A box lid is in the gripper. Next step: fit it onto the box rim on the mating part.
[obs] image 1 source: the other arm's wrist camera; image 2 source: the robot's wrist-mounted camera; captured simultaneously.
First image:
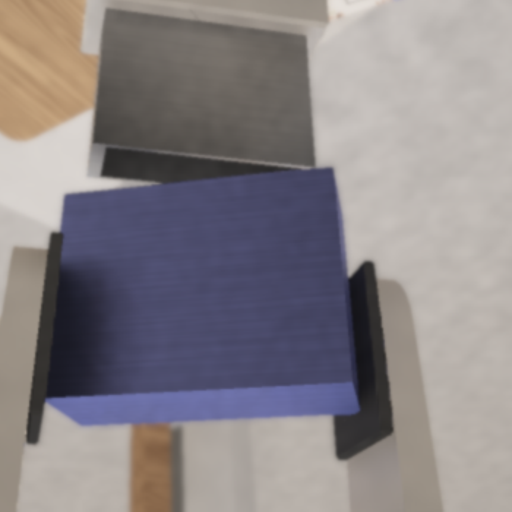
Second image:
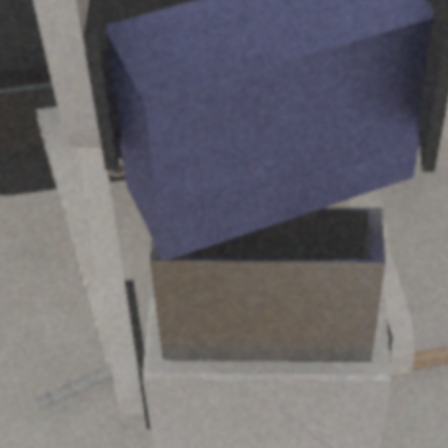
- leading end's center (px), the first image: [206, 203]
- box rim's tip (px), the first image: [200, 172]
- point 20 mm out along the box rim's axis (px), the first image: [198, 319]
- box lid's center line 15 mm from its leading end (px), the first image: [205, 319]
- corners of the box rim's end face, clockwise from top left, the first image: [92, 143], [316, 167], [296, 199], [86, 177]
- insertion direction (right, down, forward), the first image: [0.01, -0.84, 0.55]
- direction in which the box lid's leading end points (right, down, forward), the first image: [0.01, -0.84, 0.55]
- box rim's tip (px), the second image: [267, 233]
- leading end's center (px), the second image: [270, 184]
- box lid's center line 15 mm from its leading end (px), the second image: [271, 91]
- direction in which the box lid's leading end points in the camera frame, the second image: [0.01, 0.58, 0.81]
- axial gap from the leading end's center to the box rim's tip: 6 mm
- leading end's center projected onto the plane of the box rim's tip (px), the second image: [270, 216]
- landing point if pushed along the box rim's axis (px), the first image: [206, 161]
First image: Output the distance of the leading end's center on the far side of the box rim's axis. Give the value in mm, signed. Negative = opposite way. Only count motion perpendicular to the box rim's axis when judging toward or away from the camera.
-3
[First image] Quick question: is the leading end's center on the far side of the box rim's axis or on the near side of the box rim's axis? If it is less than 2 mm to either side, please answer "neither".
near side
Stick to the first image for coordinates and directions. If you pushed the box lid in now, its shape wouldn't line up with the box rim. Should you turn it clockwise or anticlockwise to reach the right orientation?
Turn it clockwise.
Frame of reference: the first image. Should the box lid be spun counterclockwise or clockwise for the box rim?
Clockwise
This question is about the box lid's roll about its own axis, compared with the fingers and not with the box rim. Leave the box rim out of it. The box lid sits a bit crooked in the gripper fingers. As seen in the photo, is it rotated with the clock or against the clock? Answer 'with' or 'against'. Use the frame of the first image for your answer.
against
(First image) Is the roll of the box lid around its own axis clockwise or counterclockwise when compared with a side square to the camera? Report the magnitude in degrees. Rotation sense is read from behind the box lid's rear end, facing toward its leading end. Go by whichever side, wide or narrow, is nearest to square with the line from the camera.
13° counterclockwise
